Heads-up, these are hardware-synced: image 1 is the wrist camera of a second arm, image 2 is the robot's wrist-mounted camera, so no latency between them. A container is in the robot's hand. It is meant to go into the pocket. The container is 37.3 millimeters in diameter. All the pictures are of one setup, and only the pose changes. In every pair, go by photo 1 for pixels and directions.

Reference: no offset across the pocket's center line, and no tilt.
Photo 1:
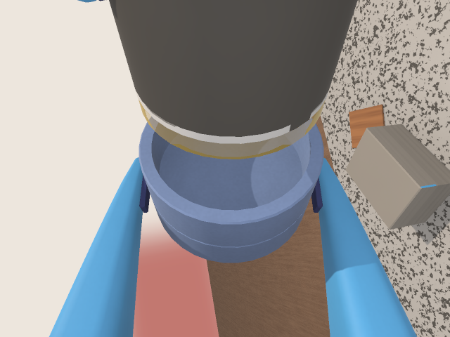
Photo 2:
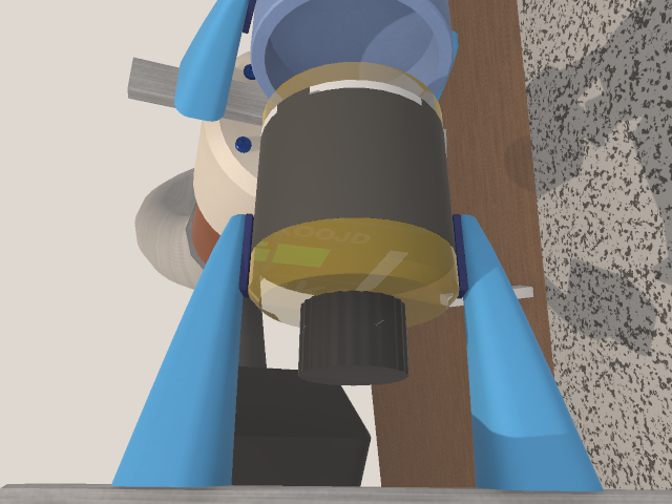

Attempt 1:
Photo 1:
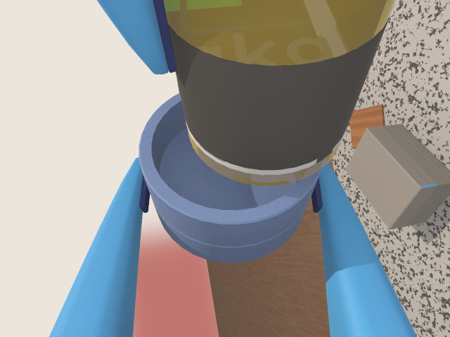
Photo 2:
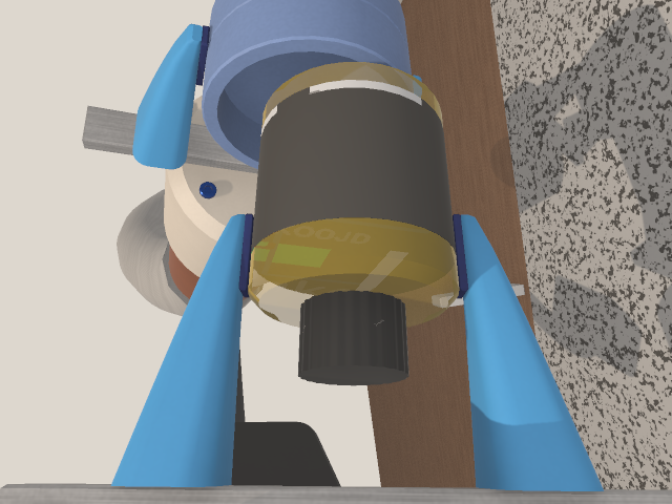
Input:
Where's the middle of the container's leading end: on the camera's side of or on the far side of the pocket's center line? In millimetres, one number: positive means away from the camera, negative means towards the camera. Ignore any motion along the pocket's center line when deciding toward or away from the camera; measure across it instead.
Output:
4
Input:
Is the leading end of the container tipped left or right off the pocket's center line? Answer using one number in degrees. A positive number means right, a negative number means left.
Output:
2
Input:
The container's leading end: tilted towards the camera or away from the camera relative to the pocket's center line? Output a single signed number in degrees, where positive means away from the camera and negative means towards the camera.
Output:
1
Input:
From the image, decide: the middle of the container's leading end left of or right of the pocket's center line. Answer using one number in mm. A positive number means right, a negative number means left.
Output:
8

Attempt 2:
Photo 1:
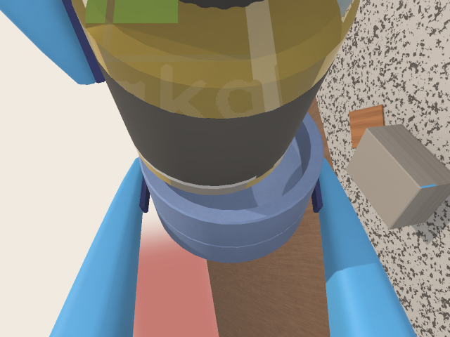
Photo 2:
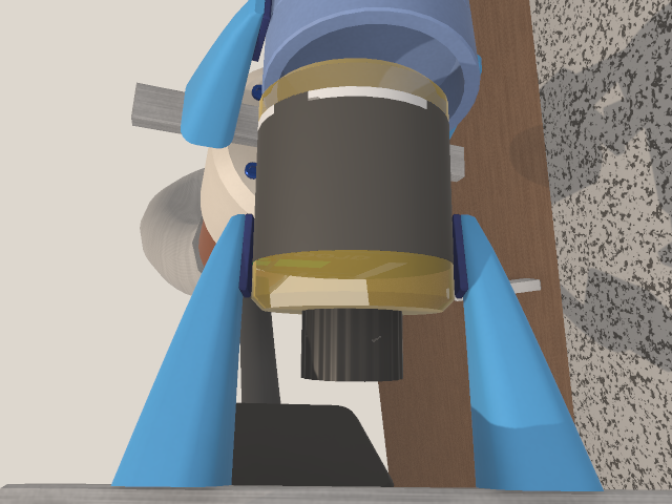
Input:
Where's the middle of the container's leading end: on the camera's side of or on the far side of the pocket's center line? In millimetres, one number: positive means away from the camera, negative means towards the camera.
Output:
2
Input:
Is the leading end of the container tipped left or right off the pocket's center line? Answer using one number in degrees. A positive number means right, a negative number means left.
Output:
-3
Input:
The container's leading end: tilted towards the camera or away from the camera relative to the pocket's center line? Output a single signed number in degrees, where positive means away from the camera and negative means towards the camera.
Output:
13
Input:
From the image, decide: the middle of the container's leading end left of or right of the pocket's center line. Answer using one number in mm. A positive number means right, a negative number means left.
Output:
-4
